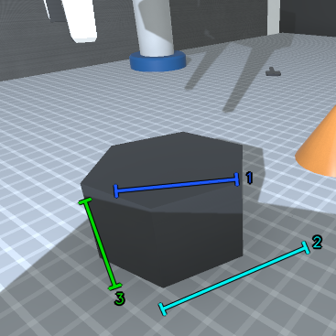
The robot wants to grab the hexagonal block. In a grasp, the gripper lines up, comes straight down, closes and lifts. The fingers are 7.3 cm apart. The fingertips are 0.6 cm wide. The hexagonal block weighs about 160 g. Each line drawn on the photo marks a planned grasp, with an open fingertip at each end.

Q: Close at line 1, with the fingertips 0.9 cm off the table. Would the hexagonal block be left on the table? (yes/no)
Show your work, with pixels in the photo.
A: Open fingertips: (116, 191) and (236, 179)
Way in: clear.
The fingers overlap it by 3.3 cm from their tips.
They only catch its edge, so the first finger pushes it aside.
Answer: yes
